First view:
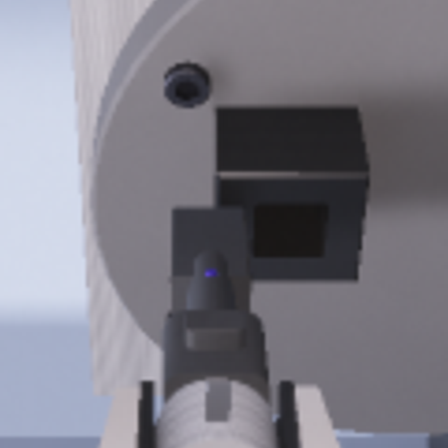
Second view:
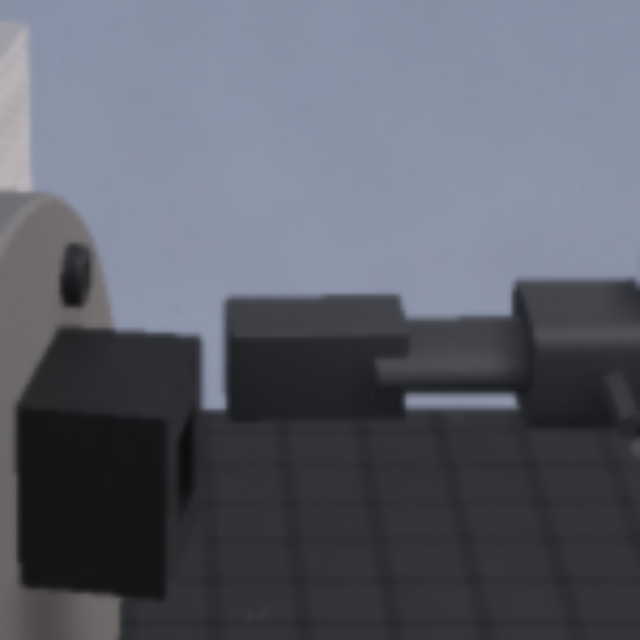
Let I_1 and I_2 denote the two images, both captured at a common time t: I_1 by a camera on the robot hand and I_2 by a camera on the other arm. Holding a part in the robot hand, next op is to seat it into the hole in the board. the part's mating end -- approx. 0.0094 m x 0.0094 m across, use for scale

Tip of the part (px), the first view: (207, 237)
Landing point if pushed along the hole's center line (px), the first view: (207, 219)
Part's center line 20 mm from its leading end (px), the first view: (211, 325)
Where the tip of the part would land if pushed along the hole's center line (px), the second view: (190, 356)
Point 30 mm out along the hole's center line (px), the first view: (307, 410)
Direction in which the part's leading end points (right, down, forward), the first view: [0.00, -0.41, 0.91]
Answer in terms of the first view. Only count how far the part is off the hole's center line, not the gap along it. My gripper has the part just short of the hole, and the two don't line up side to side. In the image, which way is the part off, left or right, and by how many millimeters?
Left, 10.8 mm
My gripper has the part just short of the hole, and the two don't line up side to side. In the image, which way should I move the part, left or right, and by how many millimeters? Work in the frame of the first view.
Right, 10.8 mm
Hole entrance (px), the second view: (185, 466)
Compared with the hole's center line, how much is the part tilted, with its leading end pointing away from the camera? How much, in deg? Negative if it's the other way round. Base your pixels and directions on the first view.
13
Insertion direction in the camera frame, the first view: [0.00, -0.60, 0.80]
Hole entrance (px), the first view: (290, 231)
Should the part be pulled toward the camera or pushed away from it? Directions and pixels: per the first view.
pushed
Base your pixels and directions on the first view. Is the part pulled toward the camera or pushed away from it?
pulled
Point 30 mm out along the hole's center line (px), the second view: (498, 492)
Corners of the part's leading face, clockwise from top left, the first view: (173, 207), (242, 207), (241, 267), (173, 267)
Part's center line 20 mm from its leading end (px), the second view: (436, 355)
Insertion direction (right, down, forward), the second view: [-0.95, -0.09, 0.30]
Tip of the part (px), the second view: (226, 359)
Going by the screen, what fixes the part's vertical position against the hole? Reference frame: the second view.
Bring it lower
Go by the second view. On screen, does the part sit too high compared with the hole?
Yes
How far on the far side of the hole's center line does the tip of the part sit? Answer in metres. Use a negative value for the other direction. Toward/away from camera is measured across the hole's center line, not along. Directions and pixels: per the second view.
-0.0028
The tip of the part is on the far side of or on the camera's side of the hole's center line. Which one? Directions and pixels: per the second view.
Camera's side
